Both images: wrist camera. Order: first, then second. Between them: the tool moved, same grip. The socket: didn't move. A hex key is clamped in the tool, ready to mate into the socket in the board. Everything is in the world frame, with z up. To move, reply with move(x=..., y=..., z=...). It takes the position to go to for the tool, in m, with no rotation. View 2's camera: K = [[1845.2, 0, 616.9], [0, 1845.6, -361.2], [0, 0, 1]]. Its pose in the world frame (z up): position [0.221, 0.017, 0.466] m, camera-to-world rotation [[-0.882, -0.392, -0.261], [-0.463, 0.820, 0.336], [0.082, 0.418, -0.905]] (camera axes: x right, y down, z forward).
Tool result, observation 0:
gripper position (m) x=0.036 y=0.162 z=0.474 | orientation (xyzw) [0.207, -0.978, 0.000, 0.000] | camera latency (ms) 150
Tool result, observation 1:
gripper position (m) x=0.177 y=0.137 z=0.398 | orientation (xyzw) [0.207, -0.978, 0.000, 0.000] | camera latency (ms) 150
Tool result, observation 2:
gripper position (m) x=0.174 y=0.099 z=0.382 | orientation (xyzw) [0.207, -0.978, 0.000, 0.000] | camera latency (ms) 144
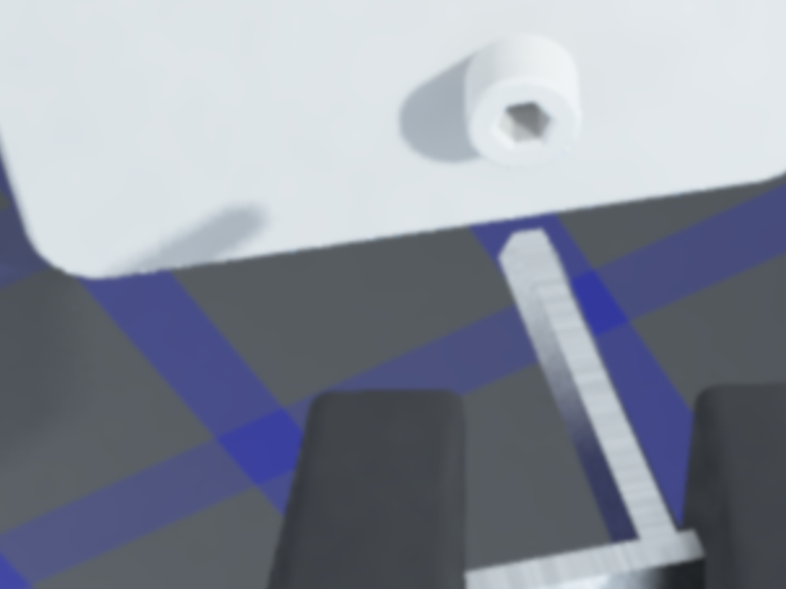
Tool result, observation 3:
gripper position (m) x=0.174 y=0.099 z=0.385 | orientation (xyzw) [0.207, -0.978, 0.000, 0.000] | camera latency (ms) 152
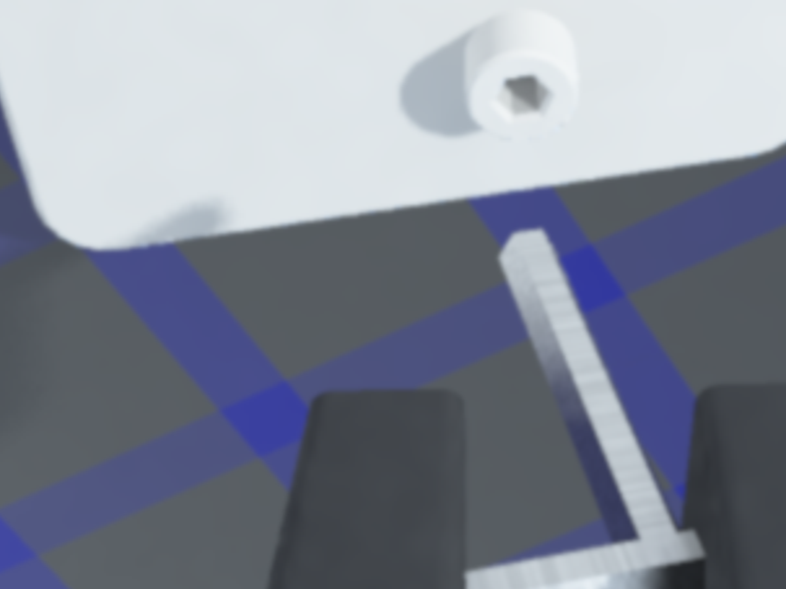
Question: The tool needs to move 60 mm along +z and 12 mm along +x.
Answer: move(x=0.186, y=0.099, z=0.445)
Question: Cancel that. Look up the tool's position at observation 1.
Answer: x=0.177 y=0.137 z=0.398
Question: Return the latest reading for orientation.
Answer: [0.207, -0.978, 0.000, 0.000]
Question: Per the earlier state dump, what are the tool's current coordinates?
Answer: x=0.174 y=0.099 z=0.385
